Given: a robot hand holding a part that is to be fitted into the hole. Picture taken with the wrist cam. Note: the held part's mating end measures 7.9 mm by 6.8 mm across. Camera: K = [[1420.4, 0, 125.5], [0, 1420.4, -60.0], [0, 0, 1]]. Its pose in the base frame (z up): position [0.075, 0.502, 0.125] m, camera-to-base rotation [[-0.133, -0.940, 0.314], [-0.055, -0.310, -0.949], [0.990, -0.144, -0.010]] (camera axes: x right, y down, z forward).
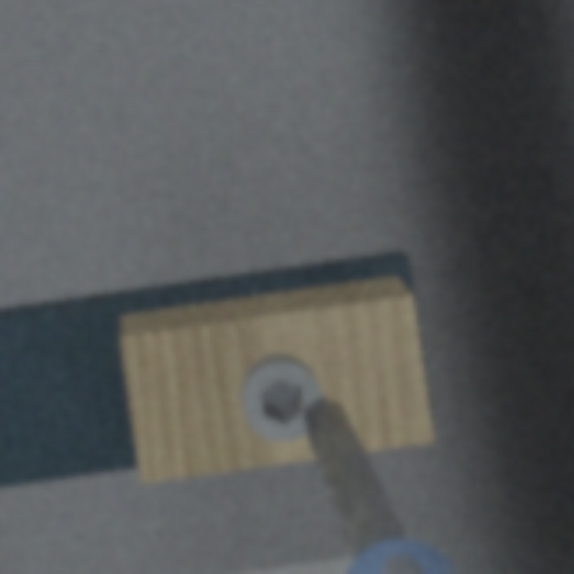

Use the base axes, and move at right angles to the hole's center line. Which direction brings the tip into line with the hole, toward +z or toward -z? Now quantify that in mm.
6.9 mm -z
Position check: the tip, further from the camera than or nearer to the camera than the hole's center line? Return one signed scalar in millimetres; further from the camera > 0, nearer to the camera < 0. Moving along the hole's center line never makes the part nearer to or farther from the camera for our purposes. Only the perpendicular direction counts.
4.9
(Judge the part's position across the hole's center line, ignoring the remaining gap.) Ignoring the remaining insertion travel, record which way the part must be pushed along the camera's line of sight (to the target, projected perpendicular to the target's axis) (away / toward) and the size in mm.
Toward, 4.9 mm
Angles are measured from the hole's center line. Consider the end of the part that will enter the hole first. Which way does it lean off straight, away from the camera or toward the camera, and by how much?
Away from the camera, 2°
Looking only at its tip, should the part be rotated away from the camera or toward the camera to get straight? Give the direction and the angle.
Toward the camera, 2°
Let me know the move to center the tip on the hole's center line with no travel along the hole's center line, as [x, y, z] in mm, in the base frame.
[3.5, 1.1, -6.9]
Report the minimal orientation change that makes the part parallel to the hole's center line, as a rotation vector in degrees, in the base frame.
[0, 0, 2]
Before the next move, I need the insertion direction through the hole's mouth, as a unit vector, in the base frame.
[0.30, -0.95, 0.00]
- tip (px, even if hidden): (324, 417)
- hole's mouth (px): (282, 401)
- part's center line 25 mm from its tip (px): (343, 462)
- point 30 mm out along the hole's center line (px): (301, 462)
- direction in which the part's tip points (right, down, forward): [0.02, 0.05, 1.00]
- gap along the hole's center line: 0.3 mm
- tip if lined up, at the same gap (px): (282, 402)
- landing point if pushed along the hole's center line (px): (323, 417)
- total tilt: 2°
